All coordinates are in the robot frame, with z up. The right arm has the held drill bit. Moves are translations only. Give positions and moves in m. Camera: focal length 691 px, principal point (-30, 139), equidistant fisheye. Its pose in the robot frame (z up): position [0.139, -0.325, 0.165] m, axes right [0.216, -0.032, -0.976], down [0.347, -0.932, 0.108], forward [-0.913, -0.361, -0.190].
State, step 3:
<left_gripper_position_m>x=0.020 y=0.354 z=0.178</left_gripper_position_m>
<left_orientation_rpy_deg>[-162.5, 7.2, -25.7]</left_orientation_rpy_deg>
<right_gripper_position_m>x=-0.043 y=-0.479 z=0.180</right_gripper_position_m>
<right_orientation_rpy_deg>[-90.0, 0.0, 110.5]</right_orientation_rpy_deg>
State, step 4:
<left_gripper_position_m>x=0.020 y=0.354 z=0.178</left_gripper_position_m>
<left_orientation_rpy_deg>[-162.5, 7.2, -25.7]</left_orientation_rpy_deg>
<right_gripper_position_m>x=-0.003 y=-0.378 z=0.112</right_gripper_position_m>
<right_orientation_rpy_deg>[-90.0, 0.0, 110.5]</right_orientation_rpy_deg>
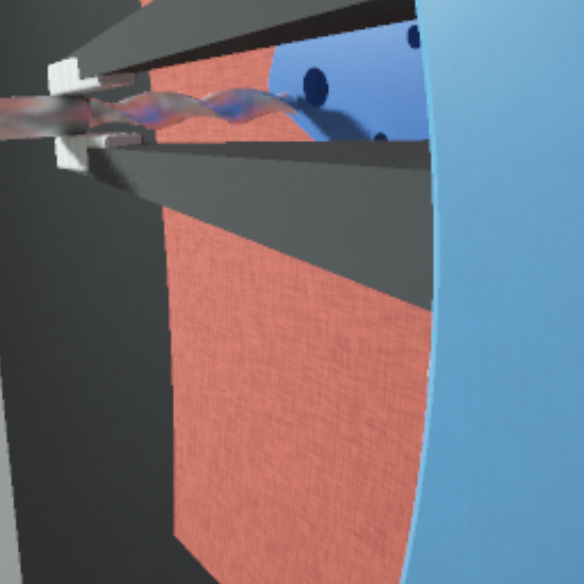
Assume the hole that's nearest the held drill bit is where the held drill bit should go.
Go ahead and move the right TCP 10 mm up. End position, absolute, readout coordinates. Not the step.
x=-0.003 y=-0.378 z=0.122
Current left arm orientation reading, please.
[-162.5, 7.2, -25.7]
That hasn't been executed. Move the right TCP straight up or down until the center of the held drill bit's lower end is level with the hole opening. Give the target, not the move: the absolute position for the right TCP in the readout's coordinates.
x=-0.003 y=-0.378 z=0.109
